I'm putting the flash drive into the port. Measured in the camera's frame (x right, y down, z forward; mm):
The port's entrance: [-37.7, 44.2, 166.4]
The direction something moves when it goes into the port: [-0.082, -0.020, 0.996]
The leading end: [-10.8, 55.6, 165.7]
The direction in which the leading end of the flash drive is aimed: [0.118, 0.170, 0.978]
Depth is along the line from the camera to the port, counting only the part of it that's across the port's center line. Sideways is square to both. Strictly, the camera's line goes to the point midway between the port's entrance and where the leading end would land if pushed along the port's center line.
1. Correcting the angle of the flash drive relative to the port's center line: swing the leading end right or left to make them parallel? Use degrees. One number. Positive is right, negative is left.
-13
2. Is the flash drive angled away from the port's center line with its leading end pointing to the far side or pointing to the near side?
Far side
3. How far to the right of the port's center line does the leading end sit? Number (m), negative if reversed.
+0.0285
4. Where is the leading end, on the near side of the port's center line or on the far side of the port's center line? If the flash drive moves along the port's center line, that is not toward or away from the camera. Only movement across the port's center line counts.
Far side
